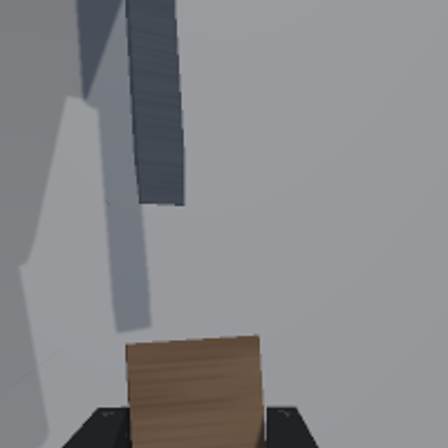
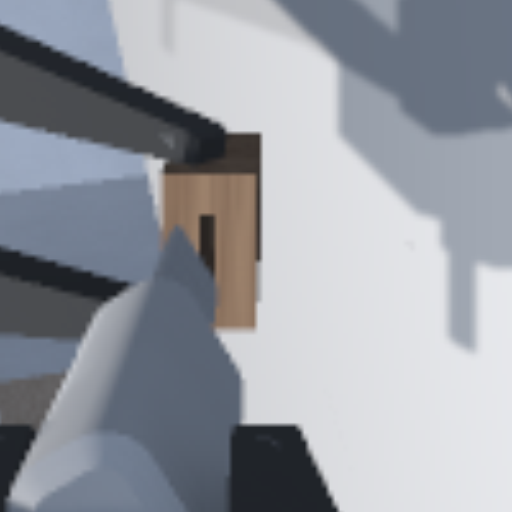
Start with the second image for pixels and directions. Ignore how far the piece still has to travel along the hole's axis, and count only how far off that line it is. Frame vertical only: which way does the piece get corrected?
Toward the bottom
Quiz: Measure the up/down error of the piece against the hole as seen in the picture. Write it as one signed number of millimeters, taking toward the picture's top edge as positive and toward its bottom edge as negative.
+4 mm
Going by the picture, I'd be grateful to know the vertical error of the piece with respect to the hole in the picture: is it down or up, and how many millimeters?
Up, 4 mm
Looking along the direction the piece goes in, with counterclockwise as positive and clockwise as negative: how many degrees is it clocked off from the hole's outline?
32°
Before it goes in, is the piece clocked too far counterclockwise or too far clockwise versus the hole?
counterclockwise
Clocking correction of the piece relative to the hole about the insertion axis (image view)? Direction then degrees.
CW 32 deg
